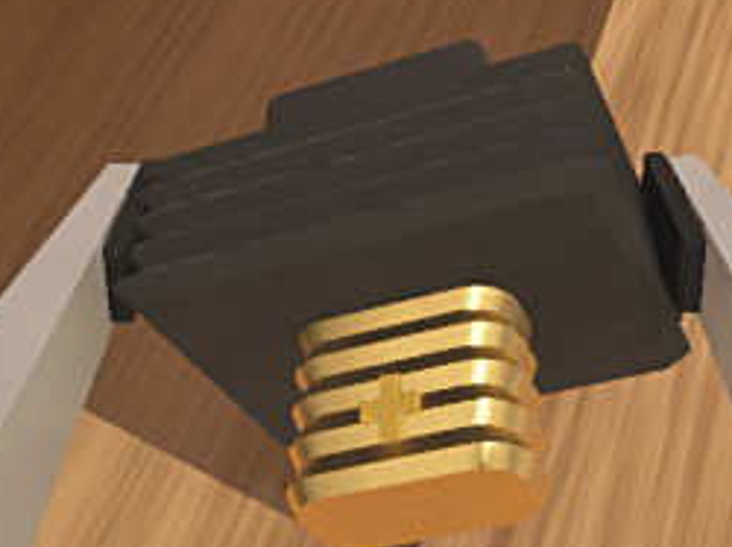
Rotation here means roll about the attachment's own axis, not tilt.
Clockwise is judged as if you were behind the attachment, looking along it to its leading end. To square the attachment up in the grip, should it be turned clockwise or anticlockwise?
clockwise
